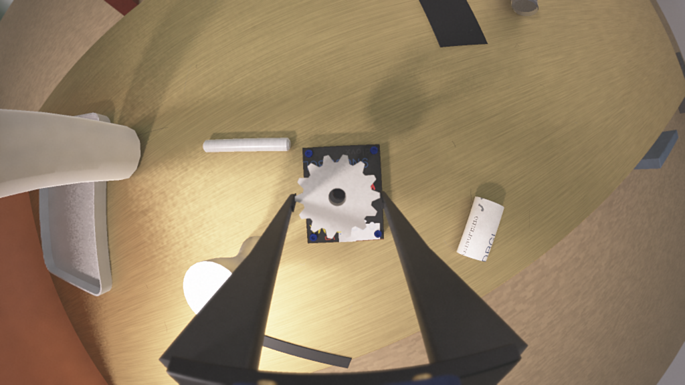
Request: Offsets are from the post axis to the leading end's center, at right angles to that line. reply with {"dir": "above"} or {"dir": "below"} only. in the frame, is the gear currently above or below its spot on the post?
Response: {"dir": "below"}
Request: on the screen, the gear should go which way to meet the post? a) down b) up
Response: b
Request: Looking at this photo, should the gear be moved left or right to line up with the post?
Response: It should be moved right.
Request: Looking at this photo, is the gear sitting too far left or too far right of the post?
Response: It's sitting too far left.
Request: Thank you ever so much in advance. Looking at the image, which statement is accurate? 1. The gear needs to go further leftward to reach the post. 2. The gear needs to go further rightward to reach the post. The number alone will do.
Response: 2
